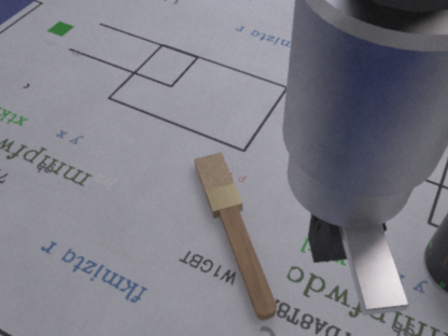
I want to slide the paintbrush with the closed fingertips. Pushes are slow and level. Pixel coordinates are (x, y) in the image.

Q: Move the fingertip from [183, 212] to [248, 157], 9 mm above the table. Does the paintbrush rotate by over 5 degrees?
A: Yes
